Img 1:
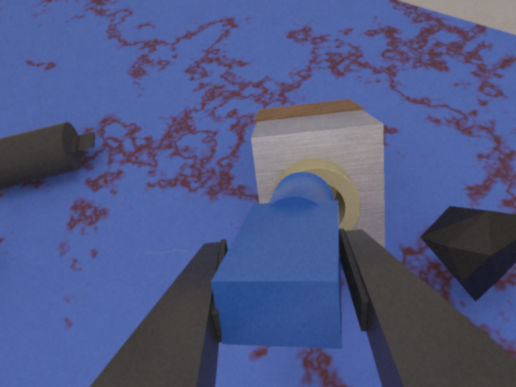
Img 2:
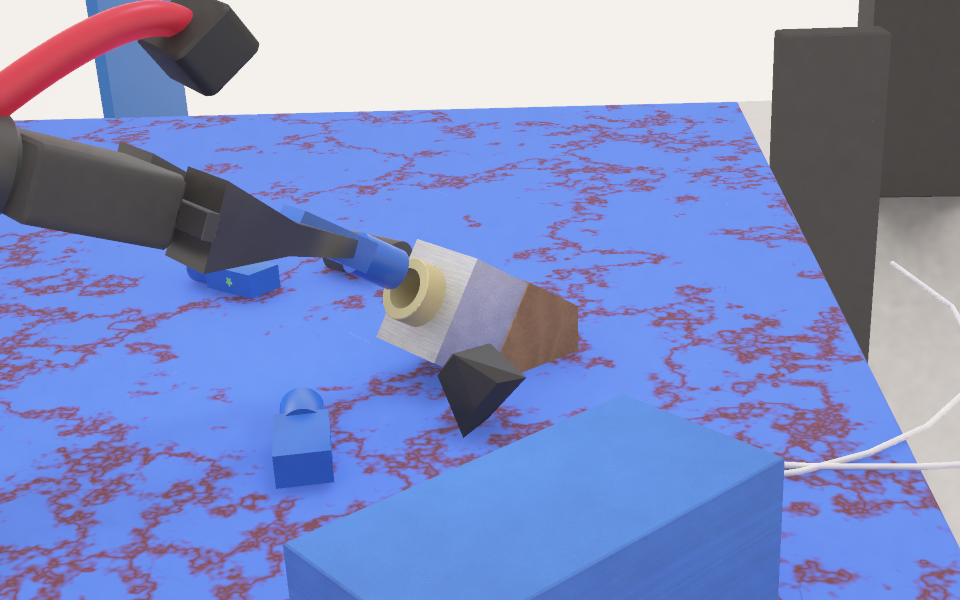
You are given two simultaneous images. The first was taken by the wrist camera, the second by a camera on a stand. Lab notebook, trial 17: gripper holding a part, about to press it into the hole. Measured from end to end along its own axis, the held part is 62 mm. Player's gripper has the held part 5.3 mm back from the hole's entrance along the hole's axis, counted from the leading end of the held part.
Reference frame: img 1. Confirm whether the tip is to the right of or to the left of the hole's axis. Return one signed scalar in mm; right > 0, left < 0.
-4
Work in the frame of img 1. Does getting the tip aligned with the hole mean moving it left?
no
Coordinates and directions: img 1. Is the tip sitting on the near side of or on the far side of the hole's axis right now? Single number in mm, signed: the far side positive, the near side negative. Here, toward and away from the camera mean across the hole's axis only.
-7
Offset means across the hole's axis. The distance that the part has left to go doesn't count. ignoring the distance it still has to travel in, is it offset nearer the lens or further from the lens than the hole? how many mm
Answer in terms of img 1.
nearer the lens, 7 mm
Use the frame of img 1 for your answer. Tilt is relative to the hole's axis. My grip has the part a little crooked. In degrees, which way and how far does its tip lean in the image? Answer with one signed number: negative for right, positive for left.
-8°
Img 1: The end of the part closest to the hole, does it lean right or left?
It leans right.
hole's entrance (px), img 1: (316, 209)
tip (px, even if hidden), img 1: (303, 199)
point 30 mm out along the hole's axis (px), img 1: (325, 249)
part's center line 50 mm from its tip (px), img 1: (284, 281)
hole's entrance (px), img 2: (404, 288)
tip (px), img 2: (396, 270)
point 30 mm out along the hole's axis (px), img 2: (358, 268)
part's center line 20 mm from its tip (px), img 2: (363, 255)
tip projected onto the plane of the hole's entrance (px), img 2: (404, 274)
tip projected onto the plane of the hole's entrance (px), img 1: (302, 194)
